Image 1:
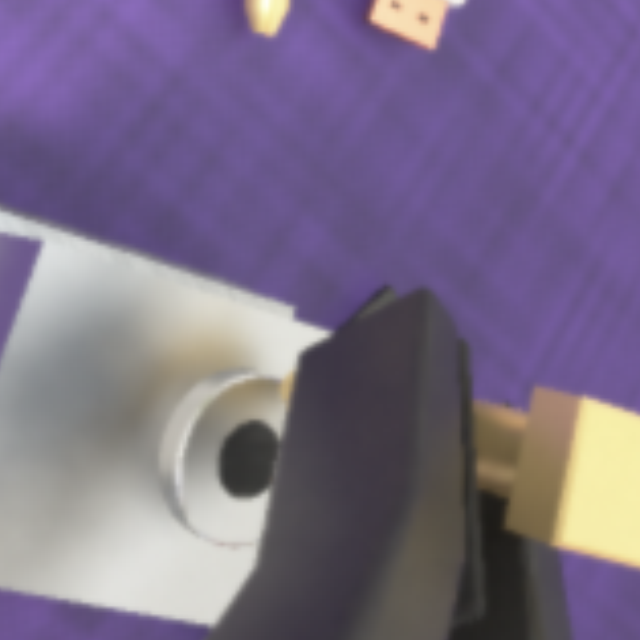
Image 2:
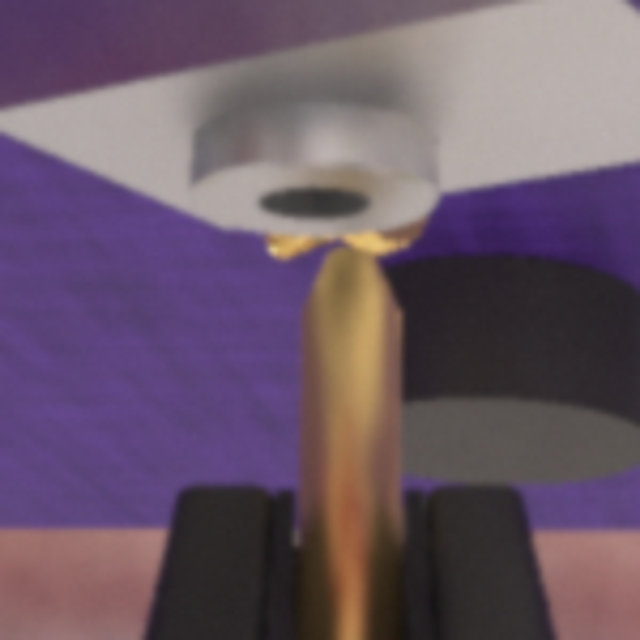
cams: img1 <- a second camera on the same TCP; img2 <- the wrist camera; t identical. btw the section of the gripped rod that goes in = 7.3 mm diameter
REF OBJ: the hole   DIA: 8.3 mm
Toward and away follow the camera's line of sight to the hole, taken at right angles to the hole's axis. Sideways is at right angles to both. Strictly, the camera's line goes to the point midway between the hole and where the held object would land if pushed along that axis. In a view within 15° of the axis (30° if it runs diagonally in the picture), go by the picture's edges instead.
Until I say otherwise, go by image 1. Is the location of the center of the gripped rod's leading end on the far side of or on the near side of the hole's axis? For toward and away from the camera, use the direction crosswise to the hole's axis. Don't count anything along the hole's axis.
Far side
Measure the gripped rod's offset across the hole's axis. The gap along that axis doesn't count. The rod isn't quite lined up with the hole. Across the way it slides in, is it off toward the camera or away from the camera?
away
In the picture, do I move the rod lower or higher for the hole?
Move it lower in the picture.
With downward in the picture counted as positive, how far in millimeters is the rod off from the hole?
-8.5 mm
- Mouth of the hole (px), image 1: [250, 459]
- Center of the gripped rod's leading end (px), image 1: [292, 386]
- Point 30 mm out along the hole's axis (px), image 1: [408, 523]
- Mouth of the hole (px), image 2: [314, 203]
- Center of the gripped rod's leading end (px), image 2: [350, 253]
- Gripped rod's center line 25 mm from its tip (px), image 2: [349, 617]
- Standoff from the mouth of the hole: 1.4 mm
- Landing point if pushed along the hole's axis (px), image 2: [350, 234]
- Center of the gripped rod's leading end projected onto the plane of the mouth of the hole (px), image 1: [285, 385]
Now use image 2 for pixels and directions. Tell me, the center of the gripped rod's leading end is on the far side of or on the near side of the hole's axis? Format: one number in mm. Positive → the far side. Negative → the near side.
8.2
